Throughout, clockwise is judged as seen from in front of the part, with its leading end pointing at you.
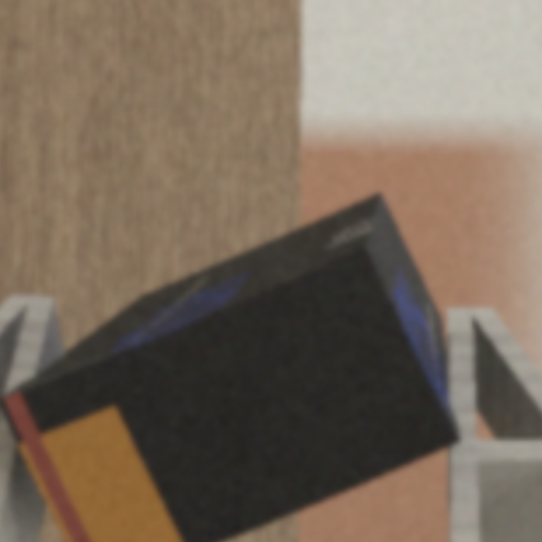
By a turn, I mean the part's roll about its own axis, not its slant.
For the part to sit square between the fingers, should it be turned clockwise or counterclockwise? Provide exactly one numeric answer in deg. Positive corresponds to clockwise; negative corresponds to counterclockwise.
-25
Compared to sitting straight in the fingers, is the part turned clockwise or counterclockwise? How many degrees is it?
Clockwise, 25°
